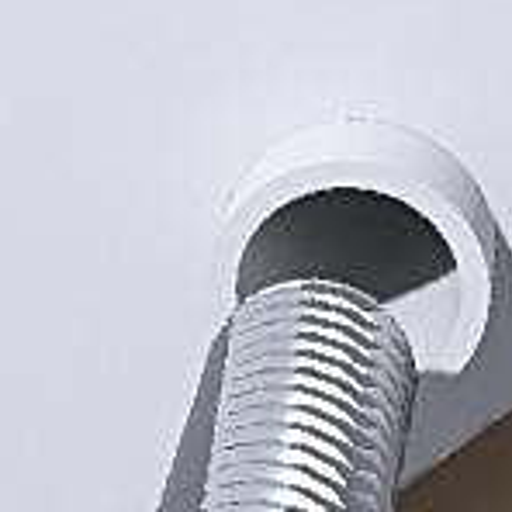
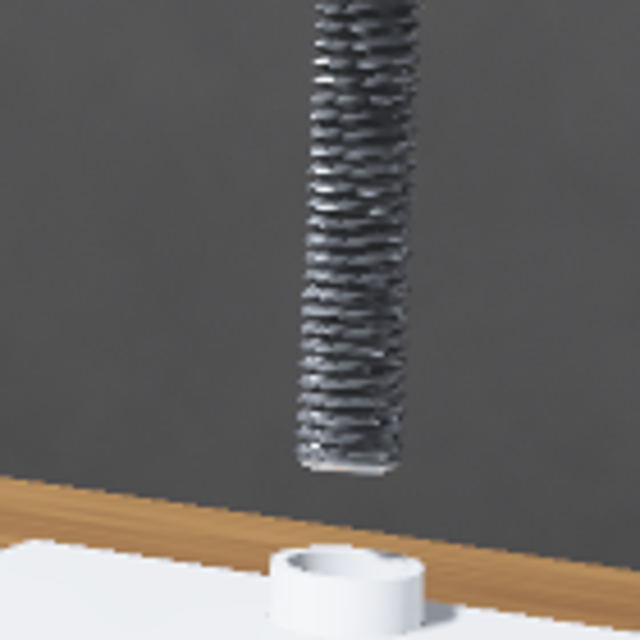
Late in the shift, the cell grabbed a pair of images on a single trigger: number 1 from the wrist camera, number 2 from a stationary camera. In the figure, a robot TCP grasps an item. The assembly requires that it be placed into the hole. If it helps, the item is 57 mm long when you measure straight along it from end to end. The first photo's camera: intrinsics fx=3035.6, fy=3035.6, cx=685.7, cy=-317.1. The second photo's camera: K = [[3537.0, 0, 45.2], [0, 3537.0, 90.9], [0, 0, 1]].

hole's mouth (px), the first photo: [348, 291]
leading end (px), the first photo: [313, 370]
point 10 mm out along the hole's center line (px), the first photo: [327, 387]
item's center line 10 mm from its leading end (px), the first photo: [286, 478]
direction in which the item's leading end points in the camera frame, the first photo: [0.00, -0.25, 0.97]
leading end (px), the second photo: [349, 463]
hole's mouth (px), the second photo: [347, 563]
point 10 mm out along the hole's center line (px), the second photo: [351, 456]
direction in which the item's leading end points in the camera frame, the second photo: [-0.03, 0.99, 0.10]
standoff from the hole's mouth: 10 mm
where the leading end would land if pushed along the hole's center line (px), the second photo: [344, 565]
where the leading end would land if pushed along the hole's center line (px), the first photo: [334, 280]
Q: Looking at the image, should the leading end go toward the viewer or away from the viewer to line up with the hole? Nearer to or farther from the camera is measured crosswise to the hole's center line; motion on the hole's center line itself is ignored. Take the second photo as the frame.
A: away
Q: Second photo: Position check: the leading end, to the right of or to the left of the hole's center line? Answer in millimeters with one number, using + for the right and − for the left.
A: 0
